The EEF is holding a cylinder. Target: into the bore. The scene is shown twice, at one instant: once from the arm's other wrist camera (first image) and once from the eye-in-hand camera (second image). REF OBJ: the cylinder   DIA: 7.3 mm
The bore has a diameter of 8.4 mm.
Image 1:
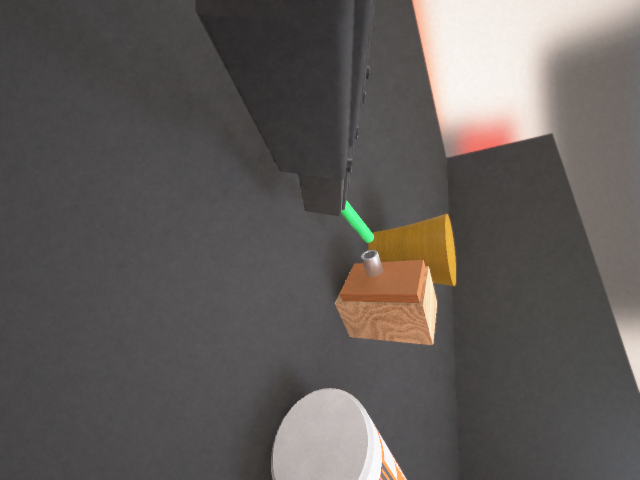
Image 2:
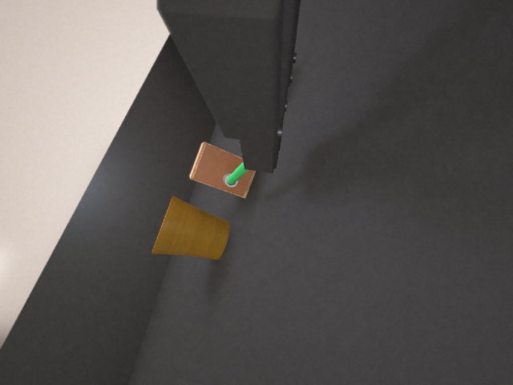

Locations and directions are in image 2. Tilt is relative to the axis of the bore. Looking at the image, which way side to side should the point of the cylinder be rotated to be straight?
Right
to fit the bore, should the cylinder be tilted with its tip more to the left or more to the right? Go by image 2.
right
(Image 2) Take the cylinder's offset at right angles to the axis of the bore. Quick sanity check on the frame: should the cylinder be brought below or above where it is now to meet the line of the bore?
Below
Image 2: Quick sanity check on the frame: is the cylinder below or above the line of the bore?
Above
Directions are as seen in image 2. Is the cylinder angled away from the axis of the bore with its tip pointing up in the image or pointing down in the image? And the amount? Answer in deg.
26.0° down
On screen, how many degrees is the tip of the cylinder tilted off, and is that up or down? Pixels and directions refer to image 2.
26.0°, down
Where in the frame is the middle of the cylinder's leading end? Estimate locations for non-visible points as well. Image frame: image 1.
(369, 238)
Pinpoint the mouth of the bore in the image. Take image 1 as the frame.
(368, 254)
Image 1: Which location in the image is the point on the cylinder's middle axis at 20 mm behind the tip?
(356, 223)
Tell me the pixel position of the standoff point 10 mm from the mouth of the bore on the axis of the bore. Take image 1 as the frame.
(364, 242)
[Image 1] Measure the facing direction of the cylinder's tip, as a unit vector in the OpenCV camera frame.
[0.52, 0.46, 0.72]
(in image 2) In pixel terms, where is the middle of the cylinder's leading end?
(230, 180)
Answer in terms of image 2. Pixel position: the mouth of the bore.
(232, 181)
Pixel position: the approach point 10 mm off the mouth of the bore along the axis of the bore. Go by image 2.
(234, 182)
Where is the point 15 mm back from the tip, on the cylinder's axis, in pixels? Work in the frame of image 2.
(237, 174)
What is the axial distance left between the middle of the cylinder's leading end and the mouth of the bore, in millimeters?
13
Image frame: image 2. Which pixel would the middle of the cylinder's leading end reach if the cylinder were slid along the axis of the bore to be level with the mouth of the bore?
(227, 179)
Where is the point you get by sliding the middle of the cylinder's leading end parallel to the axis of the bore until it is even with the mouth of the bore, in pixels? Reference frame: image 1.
(374, 254)
